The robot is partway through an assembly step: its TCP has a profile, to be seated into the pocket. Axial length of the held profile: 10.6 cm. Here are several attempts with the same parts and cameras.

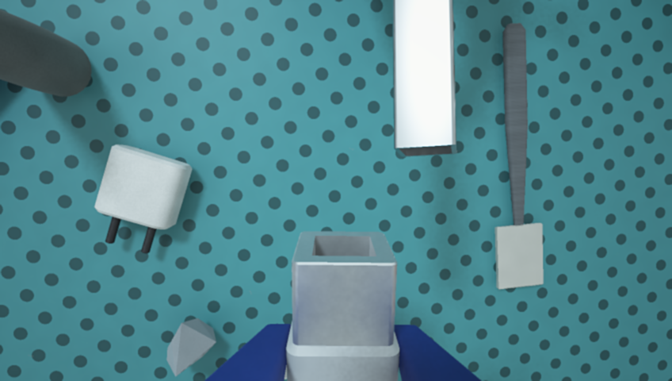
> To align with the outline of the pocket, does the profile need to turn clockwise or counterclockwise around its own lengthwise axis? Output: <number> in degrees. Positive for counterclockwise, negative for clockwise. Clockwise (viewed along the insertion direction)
20
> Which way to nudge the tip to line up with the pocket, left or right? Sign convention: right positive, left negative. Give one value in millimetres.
-20.8
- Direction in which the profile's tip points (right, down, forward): [0.00, 1.00, -0.06]

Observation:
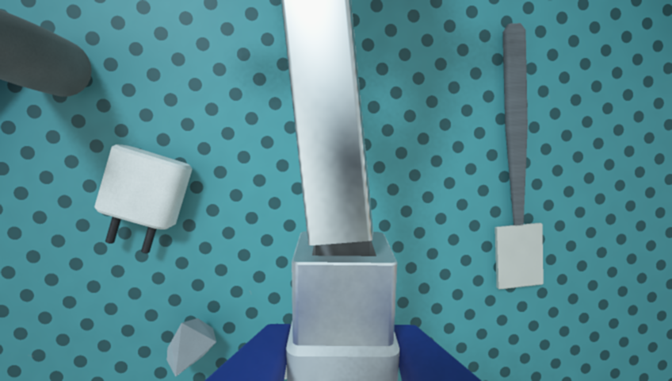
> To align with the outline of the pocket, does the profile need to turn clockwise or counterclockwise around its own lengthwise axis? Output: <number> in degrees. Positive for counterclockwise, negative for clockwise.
7
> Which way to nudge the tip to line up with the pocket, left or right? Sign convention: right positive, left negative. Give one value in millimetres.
0.2
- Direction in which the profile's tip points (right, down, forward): [0.10, 0.99, 0.08]

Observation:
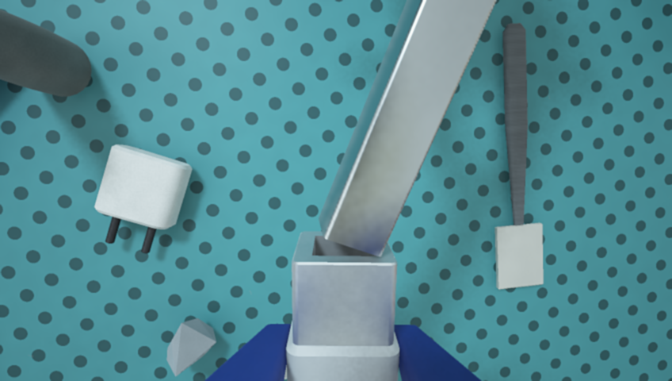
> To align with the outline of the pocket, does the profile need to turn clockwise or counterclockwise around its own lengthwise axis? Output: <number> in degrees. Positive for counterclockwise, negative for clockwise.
-8
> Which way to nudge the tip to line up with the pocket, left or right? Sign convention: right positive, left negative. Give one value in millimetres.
-1.2
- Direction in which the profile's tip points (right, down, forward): [-0.37, 0.91, 0.18]

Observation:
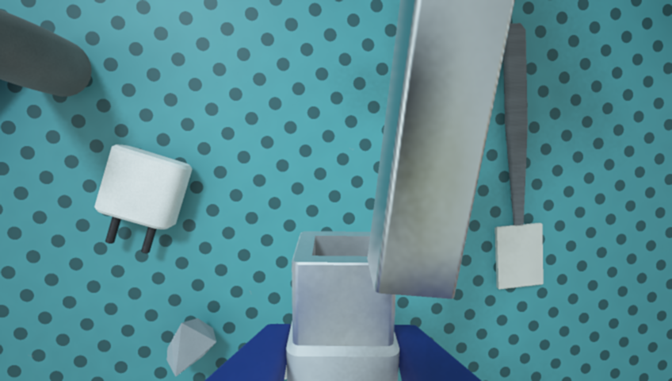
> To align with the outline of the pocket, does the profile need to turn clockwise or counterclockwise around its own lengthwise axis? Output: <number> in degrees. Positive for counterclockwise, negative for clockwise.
0
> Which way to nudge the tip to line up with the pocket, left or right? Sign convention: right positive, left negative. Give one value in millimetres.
-14.8
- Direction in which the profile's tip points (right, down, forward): [-0.09, 0.96, 0.26]

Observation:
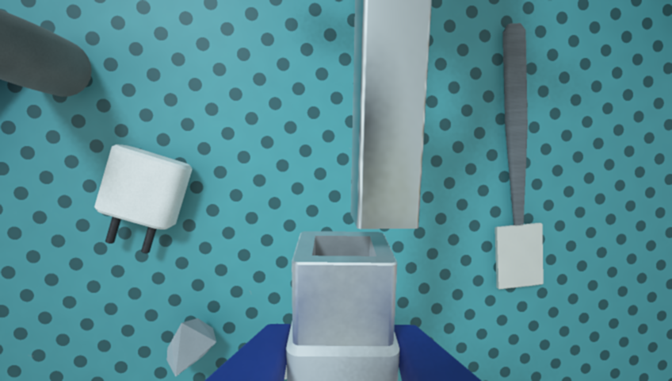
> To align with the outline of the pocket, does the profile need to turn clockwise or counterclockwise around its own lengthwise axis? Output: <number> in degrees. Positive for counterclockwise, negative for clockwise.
-4
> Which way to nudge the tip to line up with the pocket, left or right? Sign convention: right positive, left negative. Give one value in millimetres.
-10.0
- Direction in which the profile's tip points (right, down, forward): [-0.01, 0.98, 0.18]

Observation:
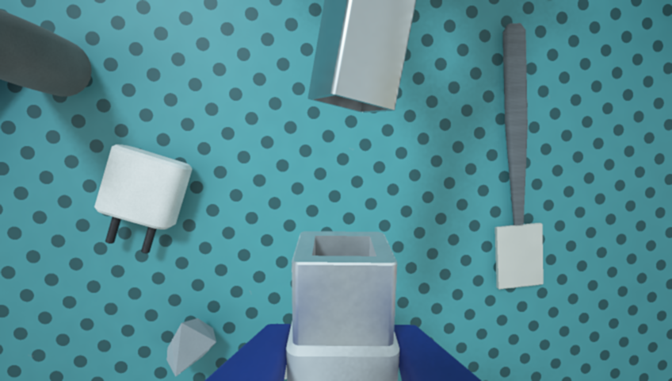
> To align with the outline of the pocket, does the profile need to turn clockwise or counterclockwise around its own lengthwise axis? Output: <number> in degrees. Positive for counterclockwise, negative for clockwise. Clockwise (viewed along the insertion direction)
-24
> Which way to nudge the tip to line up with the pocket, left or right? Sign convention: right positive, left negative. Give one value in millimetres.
-0.9
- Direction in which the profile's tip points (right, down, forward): [-0.18, 0.98, 0.10]

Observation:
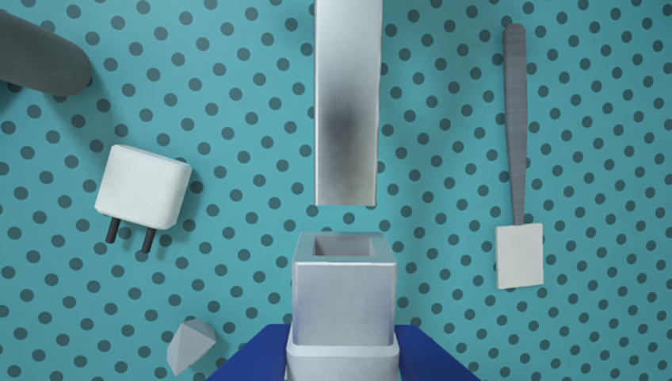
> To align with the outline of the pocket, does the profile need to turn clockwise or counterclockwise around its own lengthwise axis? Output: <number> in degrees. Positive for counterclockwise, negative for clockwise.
0
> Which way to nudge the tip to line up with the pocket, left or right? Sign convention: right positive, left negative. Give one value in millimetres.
0.0
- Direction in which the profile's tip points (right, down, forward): [-0.01, 0.98, 0.18]

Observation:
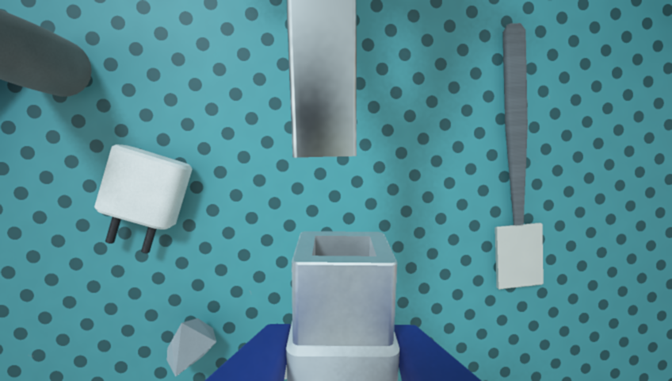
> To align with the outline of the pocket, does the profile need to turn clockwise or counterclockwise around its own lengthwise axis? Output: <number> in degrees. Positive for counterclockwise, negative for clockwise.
-6
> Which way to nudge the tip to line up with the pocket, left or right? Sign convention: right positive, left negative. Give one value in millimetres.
5.5
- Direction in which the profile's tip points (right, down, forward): [0.01, 0.98, 0.21]
